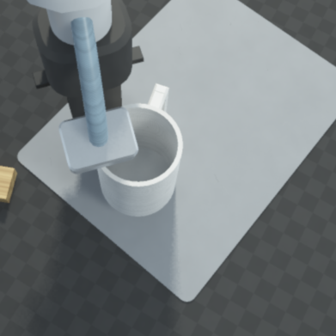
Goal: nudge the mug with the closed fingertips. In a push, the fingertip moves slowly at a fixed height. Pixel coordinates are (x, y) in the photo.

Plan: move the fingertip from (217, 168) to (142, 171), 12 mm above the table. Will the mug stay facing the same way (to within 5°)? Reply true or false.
true
